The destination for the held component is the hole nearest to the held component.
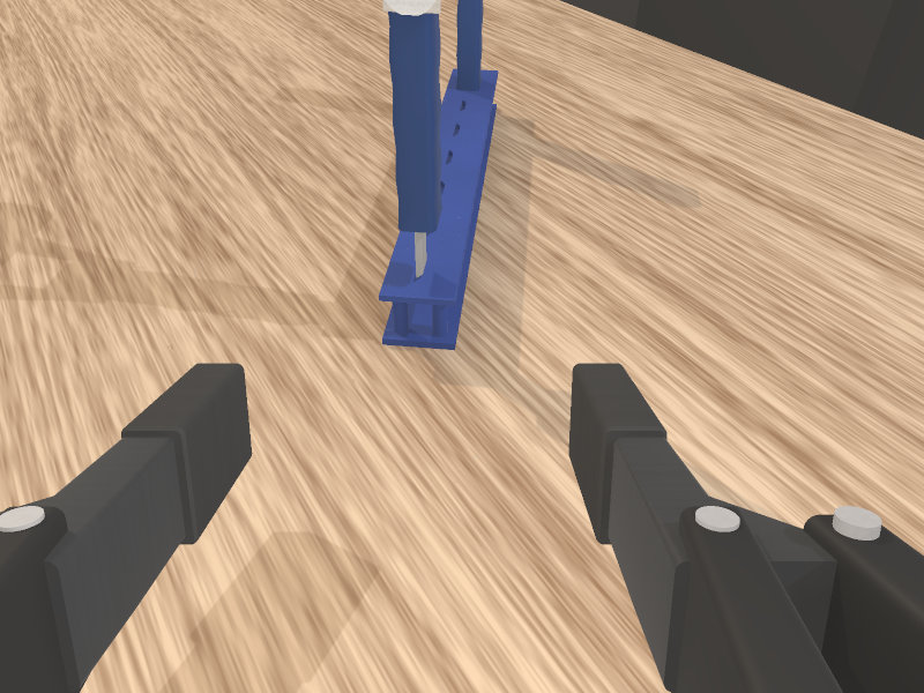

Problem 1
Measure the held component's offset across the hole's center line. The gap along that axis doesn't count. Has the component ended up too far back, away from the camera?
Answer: No
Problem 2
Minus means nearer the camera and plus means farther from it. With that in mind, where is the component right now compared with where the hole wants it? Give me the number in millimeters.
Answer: -4.3 mm
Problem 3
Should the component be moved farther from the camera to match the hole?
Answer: Yes
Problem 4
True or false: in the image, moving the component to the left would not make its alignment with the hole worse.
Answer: True
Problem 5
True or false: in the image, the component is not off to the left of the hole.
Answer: True
